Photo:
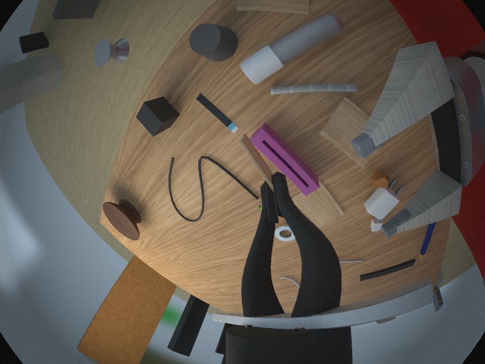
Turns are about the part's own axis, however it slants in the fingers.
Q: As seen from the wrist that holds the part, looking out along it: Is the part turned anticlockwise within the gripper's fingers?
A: No
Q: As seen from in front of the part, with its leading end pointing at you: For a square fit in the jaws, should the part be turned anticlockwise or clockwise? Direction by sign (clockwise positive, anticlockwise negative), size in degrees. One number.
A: 18
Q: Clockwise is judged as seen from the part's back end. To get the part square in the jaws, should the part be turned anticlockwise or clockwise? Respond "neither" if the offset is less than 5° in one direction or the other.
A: Anticlockwise
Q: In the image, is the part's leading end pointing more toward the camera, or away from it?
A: Away
